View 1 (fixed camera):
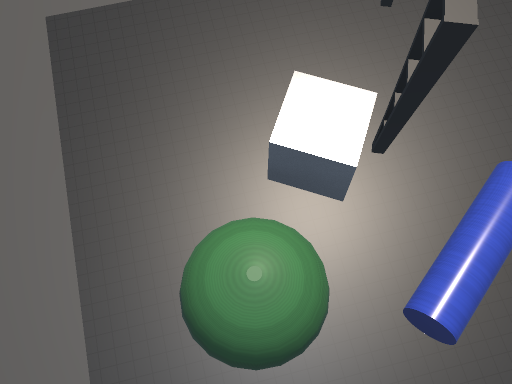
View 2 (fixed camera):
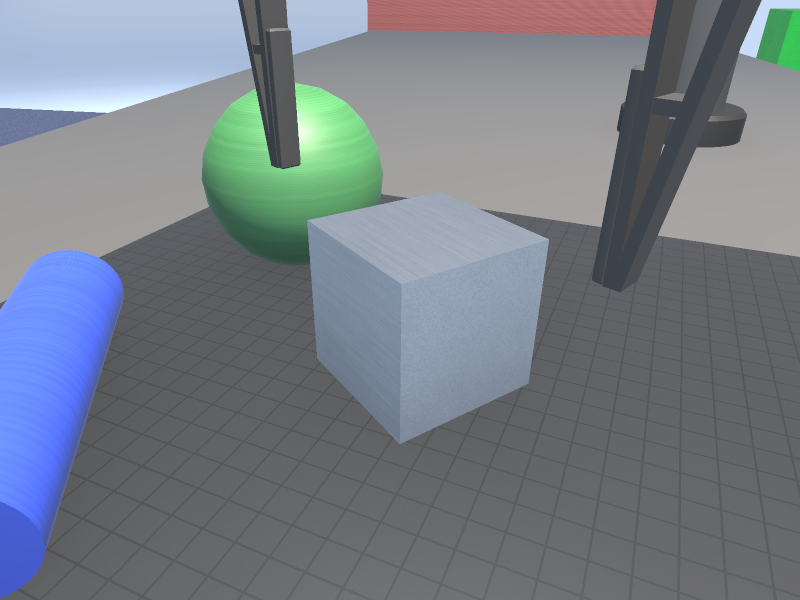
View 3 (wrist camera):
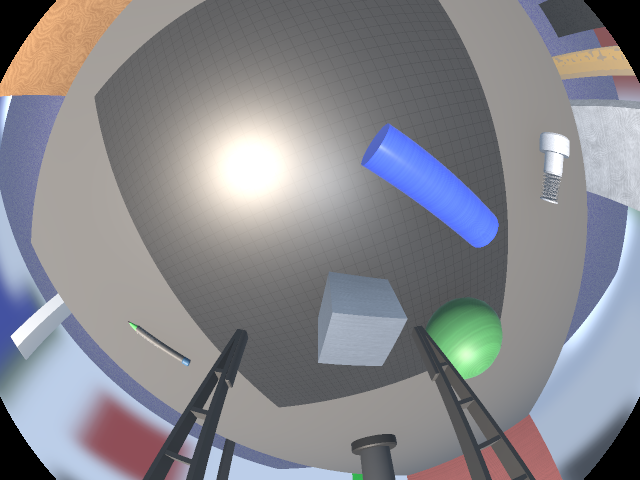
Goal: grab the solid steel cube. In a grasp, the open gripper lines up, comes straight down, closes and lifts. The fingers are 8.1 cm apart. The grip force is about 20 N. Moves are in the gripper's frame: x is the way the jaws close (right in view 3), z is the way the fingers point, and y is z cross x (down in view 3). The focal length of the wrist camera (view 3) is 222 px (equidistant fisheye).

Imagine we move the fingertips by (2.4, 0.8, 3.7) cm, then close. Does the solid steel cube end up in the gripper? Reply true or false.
true

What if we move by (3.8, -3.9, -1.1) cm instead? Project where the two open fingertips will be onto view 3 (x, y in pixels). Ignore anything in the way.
(329, 277) and (507, 267)

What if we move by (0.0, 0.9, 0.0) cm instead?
(250, 345) and (408, 342)

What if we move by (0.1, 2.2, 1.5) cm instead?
(262, 342) and (397, 339)

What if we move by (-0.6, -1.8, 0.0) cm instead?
(227, 304) and (408, 303)

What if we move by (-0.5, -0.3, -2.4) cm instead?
(221, 367) and (420, 365)

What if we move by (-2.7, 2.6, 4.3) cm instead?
(234, 315) and (347, 318)

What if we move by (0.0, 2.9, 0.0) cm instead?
(257, 367) and (399, 364)
